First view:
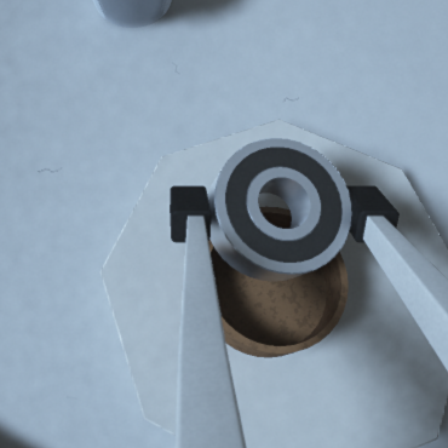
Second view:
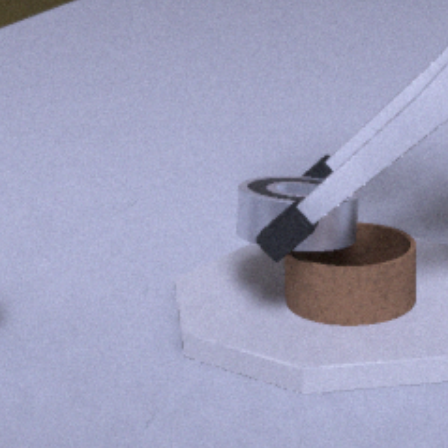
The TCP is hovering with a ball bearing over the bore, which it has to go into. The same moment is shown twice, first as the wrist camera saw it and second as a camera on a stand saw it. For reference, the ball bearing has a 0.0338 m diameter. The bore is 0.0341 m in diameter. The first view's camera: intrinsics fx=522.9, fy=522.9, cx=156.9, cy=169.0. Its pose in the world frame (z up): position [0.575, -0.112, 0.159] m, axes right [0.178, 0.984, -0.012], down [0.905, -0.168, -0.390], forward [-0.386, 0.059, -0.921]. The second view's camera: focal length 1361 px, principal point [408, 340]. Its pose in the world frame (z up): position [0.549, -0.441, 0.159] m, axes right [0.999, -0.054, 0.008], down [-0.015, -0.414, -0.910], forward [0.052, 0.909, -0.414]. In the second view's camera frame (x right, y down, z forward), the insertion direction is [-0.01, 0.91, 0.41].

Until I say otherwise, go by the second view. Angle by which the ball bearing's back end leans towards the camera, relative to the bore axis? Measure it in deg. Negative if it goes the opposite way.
-6
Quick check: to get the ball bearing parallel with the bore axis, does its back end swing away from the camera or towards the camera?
towards
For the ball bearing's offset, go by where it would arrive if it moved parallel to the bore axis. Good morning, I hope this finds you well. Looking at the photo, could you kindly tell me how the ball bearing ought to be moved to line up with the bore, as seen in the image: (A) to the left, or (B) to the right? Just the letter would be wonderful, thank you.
B
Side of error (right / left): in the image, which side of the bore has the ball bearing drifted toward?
Left
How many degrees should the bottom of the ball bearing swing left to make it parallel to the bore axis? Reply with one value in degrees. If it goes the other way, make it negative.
-5
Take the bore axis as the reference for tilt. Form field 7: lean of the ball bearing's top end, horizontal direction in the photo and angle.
Right, 5°
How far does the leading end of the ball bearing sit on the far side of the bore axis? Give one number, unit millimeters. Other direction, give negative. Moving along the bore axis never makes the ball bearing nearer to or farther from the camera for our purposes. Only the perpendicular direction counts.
2
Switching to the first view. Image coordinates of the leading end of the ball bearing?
[267, 216]
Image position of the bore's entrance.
[273, 276]
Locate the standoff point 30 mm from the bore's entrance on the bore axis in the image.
[302, 246]
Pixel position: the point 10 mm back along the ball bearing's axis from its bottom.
[280, 206]
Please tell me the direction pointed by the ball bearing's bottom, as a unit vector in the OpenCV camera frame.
[-0.10, 0.33, 0.94]
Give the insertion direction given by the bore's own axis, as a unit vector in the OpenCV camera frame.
[0.01, 0.39, 0.92]
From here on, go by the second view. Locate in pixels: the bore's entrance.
[350, 244]
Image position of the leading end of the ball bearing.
[296, 235]
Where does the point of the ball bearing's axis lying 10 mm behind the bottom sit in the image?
[298, 200]
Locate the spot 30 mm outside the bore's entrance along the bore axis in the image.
[349, 141]
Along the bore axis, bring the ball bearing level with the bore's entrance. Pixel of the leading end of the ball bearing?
[296, 242]
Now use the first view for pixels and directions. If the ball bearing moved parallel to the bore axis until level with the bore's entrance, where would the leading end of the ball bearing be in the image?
[266, 218]
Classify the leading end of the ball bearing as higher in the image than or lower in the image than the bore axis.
higher
